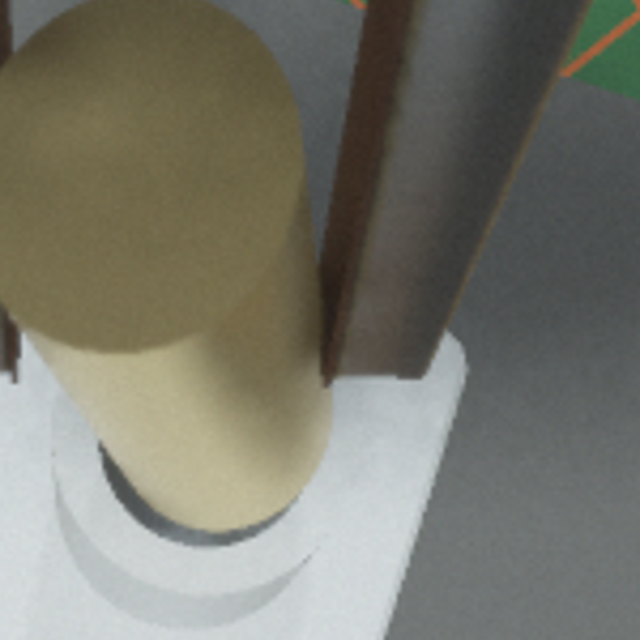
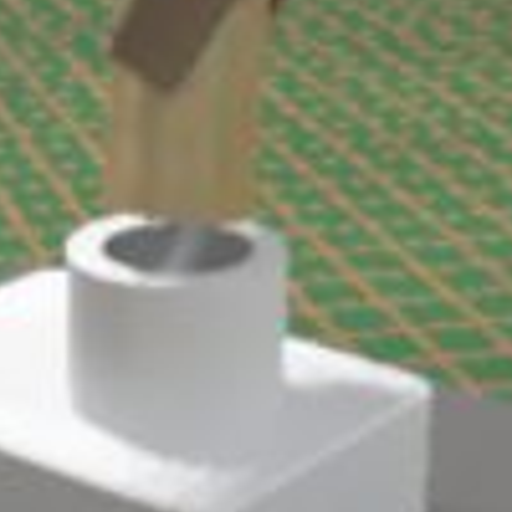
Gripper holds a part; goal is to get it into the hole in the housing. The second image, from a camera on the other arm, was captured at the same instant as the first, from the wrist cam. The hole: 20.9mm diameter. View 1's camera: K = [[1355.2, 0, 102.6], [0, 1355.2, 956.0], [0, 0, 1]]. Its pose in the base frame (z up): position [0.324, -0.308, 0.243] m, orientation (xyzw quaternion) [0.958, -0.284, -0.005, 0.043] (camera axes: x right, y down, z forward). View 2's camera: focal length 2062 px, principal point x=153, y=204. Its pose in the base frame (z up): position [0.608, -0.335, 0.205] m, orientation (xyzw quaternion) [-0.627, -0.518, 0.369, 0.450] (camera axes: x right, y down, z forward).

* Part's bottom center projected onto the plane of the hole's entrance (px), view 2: x=175, y=249
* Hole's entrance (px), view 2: x=177, y=247
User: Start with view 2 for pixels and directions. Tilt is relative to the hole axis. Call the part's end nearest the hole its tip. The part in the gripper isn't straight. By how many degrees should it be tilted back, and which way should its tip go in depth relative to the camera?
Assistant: 12°, tip away from the camera
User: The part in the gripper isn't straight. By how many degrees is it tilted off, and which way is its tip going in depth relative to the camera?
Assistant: 12°, tip toward the camera
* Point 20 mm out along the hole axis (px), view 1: x=230, y=361
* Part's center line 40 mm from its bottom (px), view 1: x=147, y=224
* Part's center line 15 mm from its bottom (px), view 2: x=184, y=100
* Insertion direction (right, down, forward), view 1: [-0.02, -0.09, 1.00]
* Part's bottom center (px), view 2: x=175, y=212
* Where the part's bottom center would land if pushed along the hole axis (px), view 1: x=216, y=435
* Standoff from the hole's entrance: 5.2 mm
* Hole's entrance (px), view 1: x=207, y=435
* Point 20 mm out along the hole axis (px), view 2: x=178, y=103
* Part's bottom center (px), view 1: x=222, y=418
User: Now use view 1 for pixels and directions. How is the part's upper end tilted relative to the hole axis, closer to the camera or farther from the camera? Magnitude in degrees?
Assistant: Closer, 4°
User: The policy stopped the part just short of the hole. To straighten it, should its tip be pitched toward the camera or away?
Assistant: Its tip should be pitched toward the camera.
